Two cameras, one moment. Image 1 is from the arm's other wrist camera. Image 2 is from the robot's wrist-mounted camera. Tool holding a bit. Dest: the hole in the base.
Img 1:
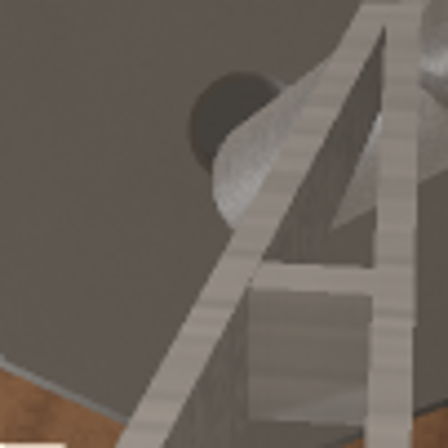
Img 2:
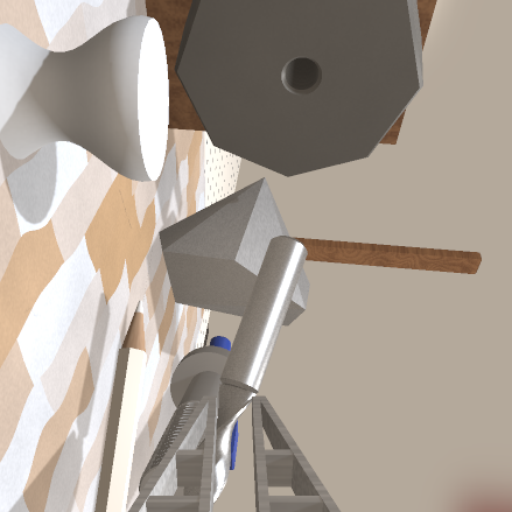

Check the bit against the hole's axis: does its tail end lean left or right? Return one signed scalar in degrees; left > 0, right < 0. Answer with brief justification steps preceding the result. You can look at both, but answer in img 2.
Leading end at [290, 244]
50 mm back along its center line: [219, 440]
If it were straight, that would be at [272, 435]
The difference has a component of 54.3 px left
At about 4.63 px/mm, that's 54.3 / 4.63 = 11.7 mm
Its tail end leans asin(11.7 / 50) = 14° that way, so its leading end points right
Answer: 14
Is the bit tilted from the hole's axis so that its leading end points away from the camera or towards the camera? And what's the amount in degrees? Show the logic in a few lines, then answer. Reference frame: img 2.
If it were straight, the bit would be seen about 48° from end-on
It's seen about 65° from end-on
Its tail end leans 65 - 48 = 17° away from the camera, so its leading end points towards the camera
Answer: 17° towards
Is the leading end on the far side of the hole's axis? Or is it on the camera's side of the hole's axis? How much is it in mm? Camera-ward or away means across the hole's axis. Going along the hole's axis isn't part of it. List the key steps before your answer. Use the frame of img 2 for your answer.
Leading end at [290, 244], hole at [301, 76]
Gap along the axis ≈ 62.6 mm
Pushed straight in, it lands at [306, 73]
Its miss has a component of 3.5 px towards the camera
Scale that way ≈ 3.38 px/mm
Offset = 3.5 / 3.38 = 1.0 mm
Answer: 1.0 mm to the camera's side
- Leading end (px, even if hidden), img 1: [272, 185]
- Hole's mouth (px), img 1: [246, 129]
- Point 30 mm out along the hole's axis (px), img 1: [263, 146]
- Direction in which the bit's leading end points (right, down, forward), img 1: [-0.22, 0.25, 0.94]
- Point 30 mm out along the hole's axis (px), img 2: [294, 150]
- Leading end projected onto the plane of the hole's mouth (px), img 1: [234, 140]
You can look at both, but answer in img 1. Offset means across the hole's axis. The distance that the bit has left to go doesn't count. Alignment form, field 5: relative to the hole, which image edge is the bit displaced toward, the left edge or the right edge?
Left edge
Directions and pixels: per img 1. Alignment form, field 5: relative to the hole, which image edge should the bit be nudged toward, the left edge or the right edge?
Right edge
